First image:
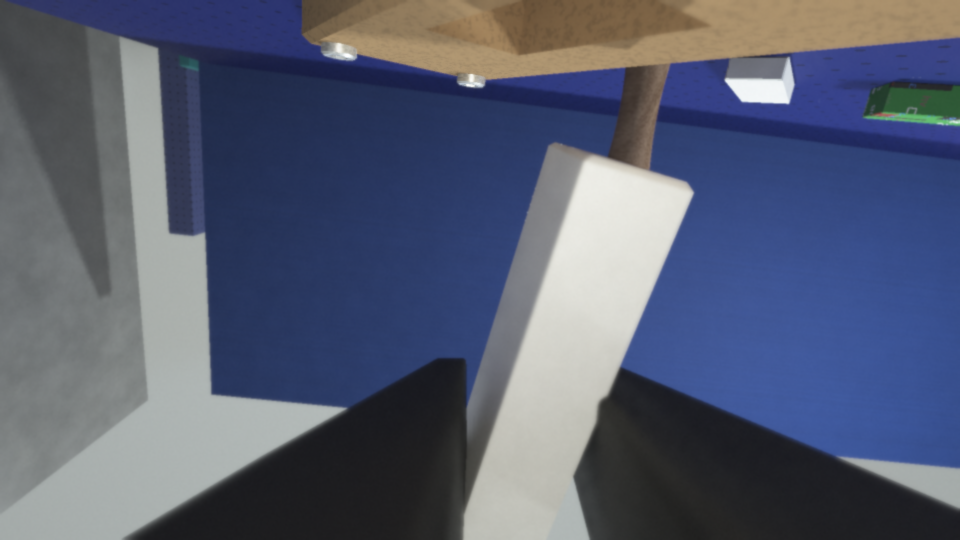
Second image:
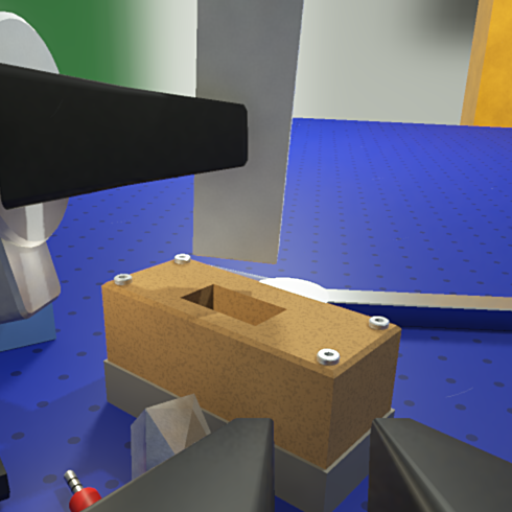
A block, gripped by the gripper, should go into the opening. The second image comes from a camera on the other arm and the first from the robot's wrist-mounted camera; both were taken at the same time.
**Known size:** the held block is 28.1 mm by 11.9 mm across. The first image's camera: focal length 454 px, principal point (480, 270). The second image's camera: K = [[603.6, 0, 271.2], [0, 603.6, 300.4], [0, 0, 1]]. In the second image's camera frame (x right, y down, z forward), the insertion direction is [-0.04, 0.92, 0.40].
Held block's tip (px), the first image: (607, 158)
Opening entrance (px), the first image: (547, 28)
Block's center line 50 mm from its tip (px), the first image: (501, 457)
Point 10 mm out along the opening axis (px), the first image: (535, 113)
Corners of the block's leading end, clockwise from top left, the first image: (555, 142), (617, 160), (686, 182), (592, 155)
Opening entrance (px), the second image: (232, 303)
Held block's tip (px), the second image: (236, 252)
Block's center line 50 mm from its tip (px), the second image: (245, 104)
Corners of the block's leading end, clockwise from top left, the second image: (200, 241), (276, 250), (274, 264), (195, 255)
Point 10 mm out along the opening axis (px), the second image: (233, 275)
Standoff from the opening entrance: 14 mm
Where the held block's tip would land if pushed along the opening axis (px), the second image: (236, 291)
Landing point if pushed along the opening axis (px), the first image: (629, 38)

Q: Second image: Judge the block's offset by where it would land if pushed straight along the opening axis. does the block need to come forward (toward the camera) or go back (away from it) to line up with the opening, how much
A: forward, 10 mm

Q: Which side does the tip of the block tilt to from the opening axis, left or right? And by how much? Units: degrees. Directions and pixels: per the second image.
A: Left, 2°

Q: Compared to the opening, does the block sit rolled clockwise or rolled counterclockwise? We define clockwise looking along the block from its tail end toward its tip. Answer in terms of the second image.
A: Counterclockwise

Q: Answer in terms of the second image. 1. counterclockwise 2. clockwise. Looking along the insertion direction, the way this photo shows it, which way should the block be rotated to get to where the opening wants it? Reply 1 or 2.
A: 2

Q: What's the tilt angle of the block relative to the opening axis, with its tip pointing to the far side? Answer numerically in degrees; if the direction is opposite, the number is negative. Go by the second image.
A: +9

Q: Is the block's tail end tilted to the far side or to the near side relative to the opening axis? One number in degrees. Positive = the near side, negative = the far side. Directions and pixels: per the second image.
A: +9

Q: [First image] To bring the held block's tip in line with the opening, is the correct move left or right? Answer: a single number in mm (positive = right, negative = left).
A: -10

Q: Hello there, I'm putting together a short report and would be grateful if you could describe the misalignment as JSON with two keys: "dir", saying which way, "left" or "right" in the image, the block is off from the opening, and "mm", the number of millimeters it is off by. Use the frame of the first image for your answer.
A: {"dir": "right", "mm": 10}

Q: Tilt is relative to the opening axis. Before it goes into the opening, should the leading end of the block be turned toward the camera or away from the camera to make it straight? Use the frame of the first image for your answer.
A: away

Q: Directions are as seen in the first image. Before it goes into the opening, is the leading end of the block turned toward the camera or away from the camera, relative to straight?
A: toward
